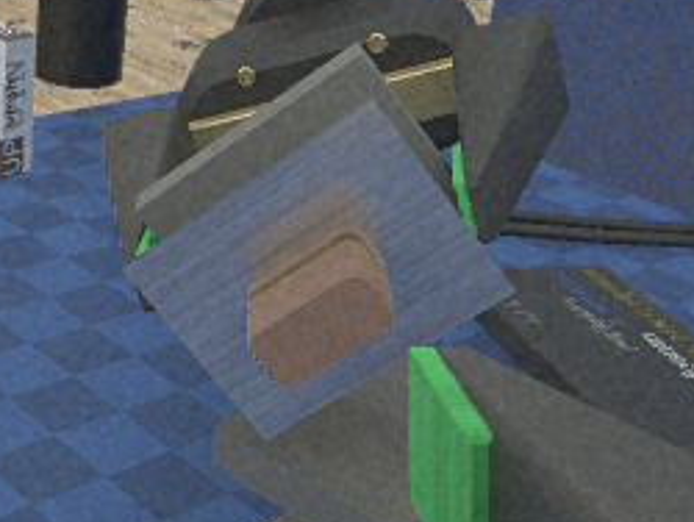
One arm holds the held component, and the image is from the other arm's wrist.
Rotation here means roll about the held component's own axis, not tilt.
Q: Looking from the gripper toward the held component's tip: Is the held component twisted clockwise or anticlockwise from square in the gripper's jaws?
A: clockwise

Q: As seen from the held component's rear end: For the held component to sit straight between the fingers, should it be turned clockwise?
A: no

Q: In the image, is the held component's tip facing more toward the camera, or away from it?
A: toward

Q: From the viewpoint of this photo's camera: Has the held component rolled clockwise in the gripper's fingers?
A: no

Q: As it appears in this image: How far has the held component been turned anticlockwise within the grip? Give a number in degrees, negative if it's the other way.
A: 20.0
